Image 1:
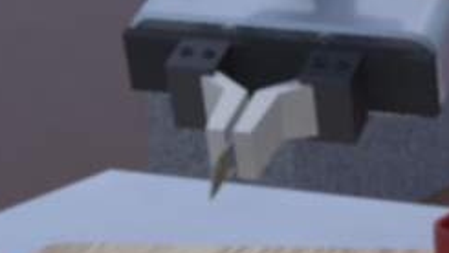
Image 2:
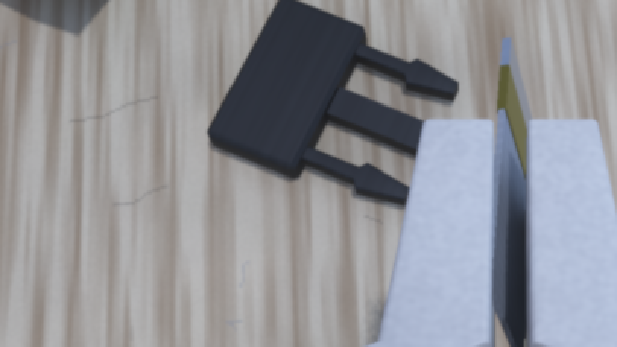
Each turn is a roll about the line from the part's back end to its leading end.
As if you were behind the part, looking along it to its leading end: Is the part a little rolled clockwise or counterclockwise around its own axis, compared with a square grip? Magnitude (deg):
counterclockwise, 12°
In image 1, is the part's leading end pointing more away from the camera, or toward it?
toward
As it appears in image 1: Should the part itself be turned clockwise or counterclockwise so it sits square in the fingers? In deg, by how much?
counterclockwise, 12°
